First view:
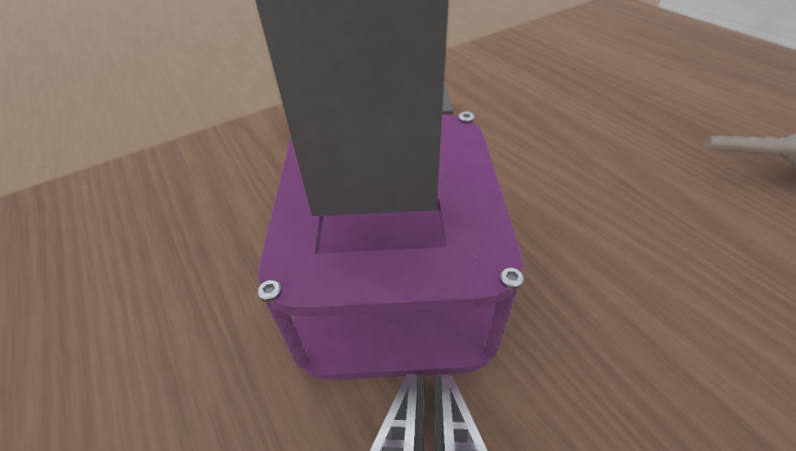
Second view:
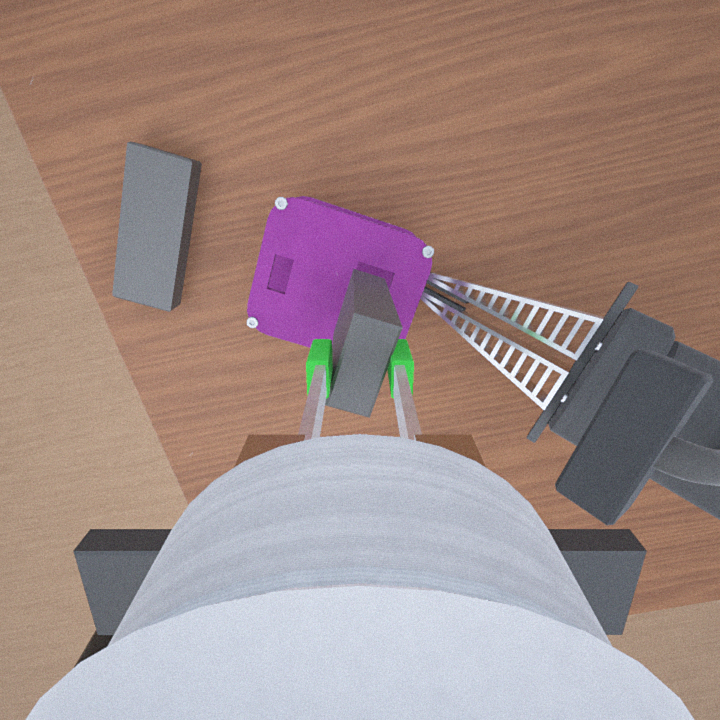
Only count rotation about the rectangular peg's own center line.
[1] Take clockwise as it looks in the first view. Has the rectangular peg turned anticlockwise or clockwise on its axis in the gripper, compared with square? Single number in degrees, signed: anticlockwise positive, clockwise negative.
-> -18
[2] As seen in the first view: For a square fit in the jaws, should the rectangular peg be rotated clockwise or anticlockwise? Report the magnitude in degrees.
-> Anticlockwise, 18°
